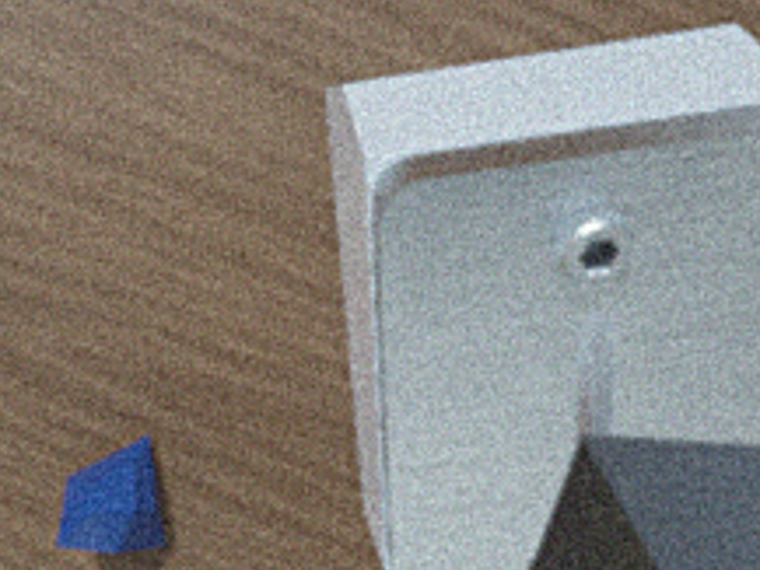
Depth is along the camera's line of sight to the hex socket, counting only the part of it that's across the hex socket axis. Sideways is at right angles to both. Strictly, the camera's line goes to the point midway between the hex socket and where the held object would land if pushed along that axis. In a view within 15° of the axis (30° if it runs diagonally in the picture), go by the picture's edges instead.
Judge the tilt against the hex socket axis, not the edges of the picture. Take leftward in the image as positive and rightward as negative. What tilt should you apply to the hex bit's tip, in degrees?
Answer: 17.7°
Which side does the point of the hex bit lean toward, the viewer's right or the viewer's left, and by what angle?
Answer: The viewer's right, 17.7°
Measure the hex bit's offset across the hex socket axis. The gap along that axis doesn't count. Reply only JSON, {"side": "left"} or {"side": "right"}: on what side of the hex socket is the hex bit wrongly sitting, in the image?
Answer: {"side": "left"}
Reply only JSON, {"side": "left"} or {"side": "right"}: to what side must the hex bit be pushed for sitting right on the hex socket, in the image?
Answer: {"side": "right"}
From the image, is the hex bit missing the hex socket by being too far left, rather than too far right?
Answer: Yes
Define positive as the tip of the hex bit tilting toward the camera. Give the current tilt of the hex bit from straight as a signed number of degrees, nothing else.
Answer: 3.5
